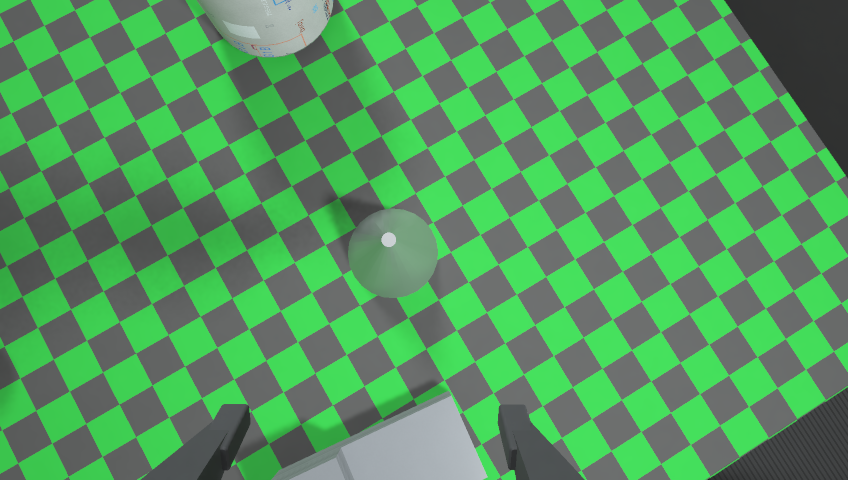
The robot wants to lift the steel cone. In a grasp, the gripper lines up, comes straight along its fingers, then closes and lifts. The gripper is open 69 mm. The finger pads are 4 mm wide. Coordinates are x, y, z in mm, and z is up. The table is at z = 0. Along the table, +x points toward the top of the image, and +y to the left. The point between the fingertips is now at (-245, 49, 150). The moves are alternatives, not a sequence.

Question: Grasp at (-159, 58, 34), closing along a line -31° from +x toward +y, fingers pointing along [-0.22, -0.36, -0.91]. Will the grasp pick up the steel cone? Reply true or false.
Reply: false

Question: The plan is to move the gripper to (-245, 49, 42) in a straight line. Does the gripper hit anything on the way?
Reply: No.

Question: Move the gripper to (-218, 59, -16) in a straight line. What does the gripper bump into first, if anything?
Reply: The table

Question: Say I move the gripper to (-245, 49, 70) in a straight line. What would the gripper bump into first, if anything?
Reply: Nothing
